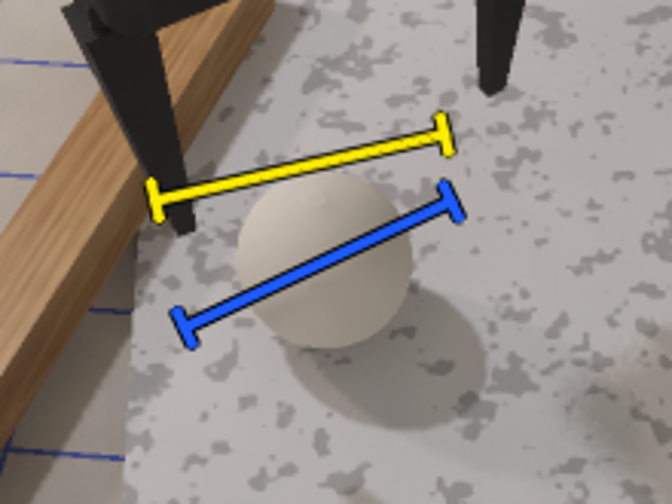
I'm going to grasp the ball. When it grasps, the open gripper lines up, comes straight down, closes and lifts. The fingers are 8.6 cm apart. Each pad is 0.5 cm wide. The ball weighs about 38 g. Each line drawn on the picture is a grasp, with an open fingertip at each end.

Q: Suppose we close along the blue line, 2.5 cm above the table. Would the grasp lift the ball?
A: Yes
